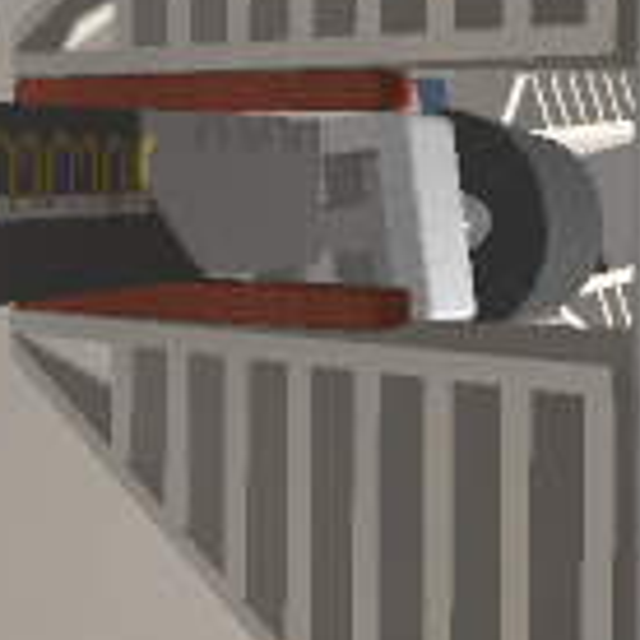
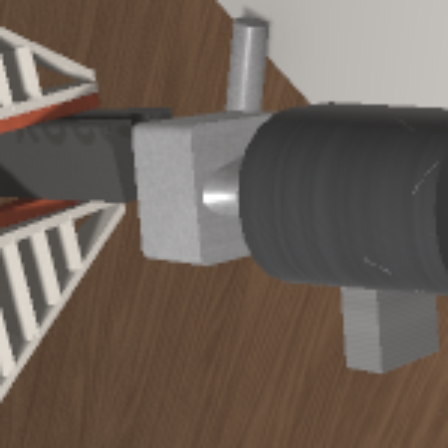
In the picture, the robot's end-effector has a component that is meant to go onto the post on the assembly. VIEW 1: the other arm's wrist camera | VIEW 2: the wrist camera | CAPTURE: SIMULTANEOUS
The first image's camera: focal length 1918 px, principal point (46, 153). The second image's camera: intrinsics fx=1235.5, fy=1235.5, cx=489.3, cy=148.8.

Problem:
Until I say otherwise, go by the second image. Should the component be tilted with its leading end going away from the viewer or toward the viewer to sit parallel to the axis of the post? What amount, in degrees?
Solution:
0.7° away

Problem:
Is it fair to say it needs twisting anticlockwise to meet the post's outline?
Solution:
Yes

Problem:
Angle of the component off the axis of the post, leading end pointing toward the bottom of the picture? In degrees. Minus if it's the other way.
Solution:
-1.3

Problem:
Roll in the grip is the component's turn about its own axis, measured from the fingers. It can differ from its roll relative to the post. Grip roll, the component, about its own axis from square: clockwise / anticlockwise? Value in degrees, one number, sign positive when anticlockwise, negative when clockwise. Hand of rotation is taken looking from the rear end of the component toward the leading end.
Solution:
+9.1
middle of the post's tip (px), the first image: (252, 190)
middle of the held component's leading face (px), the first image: (316, 230)
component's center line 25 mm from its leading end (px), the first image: (411, 228)
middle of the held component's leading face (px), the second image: (190, 182)
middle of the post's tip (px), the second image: (148, 154)
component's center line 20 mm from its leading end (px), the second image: (294, 189)
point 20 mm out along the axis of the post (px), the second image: (244, 155)
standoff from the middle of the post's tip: 9.9 mm
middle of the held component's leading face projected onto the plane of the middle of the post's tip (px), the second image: (144, 180)
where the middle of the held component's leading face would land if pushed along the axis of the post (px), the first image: (270, 234)

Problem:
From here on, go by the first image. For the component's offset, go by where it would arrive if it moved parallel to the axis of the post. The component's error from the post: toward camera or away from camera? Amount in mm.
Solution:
Toward camera, 1.2 mm.

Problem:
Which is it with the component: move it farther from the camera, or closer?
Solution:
Move it farther from the camera, 1.2 mm.
